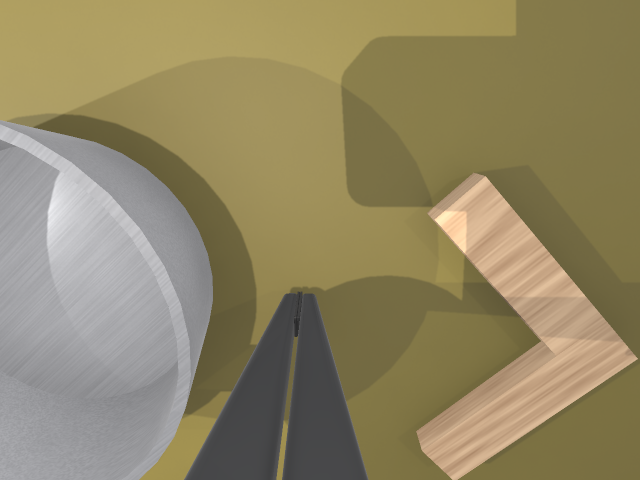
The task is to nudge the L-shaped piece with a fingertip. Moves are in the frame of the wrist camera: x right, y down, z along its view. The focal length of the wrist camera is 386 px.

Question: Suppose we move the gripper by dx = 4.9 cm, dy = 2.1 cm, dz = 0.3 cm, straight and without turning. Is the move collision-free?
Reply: Yes
